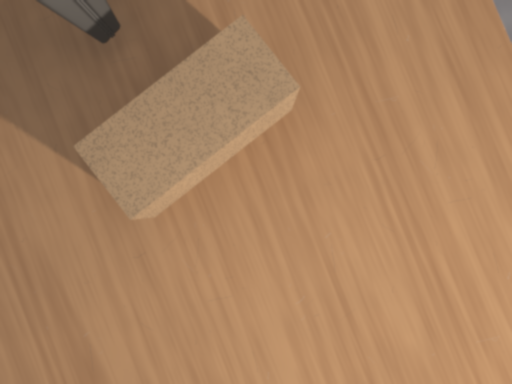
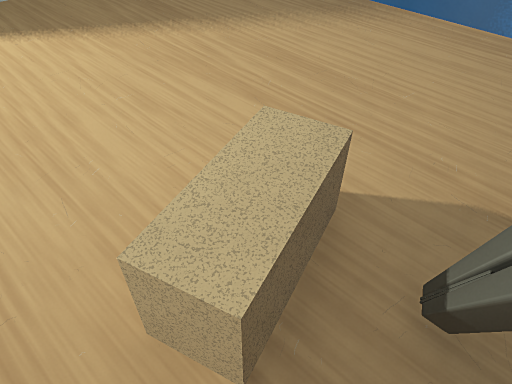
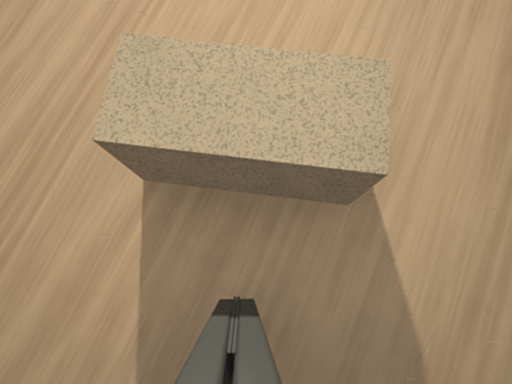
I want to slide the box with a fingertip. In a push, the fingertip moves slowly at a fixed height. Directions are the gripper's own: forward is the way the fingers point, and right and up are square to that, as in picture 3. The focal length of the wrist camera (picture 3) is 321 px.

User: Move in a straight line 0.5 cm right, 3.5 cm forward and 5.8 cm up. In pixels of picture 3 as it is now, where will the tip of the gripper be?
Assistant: (248, 157)

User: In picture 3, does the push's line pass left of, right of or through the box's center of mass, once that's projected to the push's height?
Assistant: Through it

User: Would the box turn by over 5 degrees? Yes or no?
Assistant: No
